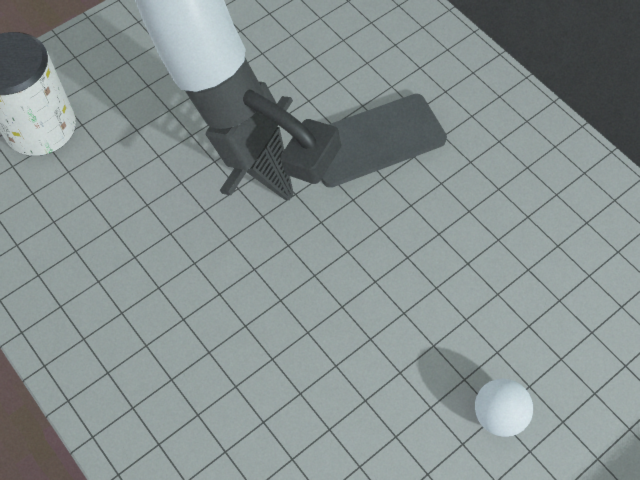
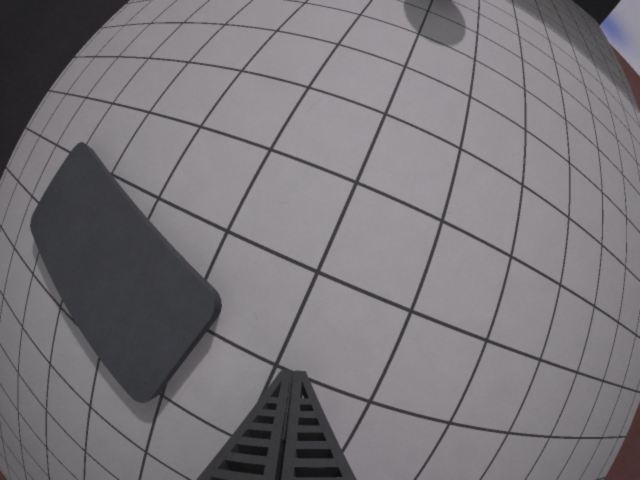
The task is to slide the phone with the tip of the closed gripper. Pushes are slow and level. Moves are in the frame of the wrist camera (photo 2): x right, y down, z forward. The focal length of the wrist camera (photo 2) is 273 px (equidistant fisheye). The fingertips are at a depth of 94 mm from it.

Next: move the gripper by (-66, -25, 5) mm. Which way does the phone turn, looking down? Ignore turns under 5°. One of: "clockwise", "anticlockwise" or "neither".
neither

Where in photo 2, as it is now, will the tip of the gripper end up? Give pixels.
(143, 302)
